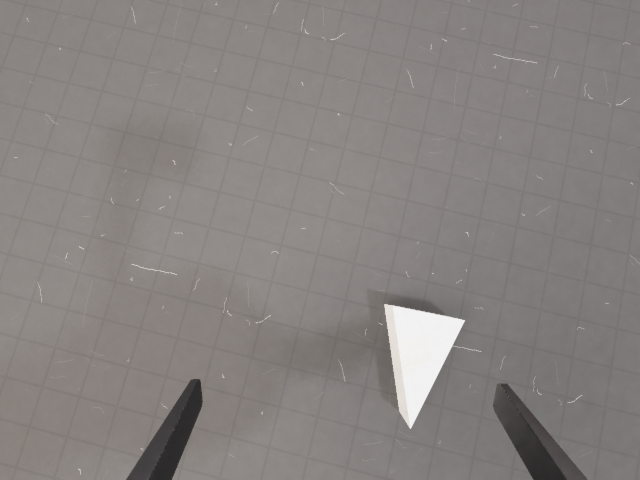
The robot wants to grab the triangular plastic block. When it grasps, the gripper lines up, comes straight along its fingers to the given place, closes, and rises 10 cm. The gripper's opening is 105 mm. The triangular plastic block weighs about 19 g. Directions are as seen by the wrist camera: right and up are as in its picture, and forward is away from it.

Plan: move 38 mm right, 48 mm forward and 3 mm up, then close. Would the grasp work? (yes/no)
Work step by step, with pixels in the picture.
Open fingertips: (310, 345) and (526, 348)
Their height above the table: 12 mm
Way in: clear.
The fingers overlap it by 16 mm from their tips.
Width at the pads: 25 mm
Once gripped, the pads press on it about 20° from head-on.
Weight: about 19 g
Center of mass: (416, 346)
The pads can hold that.
Answer: yes
